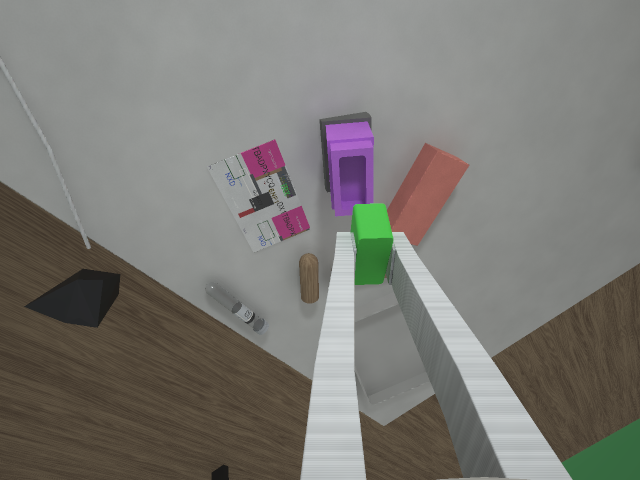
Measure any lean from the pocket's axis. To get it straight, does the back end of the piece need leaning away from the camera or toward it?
Toward the camera
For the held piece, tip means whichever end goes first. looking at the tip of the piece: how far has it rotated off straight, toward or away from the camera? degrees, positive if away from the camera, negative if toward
-14°
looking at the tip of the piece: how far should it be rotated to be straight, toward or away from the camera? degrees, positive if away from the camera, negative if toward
+14°
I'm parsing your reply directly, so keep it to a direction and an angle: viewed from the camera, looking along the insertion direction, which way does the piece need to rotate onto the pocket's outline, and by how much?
counterclockwise 5°
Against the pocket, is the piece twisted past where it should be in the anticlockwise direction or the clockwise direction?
clockwise
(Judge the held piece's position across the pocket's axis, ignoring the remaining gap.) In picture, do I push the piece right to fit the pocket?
No
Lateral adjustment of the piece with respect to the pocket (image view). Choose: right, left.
Left
